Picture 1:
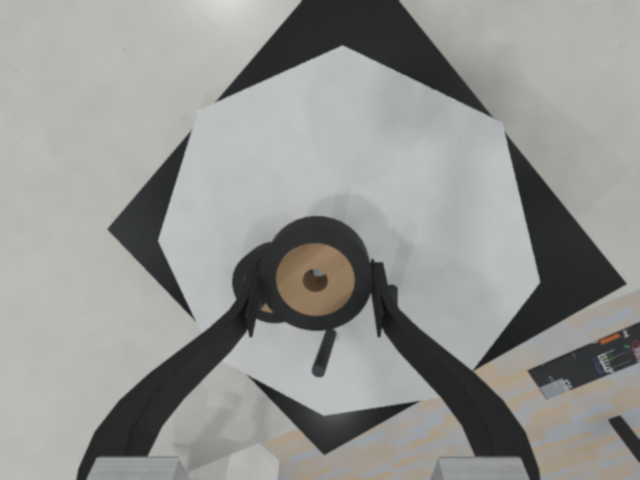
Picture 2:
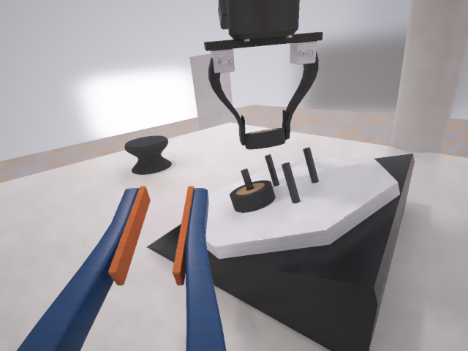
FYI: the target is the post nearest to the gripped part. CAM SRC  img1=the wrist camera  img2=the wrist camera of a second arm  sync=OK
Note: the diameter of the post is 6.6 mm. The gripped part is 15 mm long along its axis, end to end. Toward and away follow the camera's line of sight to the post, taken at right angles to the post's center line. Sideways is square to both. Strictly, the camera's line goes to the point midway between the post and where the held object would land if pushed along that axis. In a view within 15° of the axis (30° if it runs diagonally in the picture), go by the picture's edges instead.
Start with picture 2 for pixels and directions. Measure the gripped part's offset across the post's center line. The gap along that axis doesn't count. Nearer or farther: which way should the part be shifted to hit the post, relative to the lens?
Farther
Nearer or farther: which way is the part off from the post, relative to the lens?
Nearer
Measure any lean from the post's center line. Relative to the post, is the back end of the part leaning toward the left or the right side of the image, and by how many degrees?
Toward the right side, 8 degrees
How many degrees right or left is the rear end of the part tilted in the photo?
8° right.
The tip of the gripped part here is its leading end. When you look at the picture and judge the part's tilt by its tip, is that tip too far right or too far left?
The tip is too far left.
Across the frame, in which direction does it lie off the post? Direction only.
right
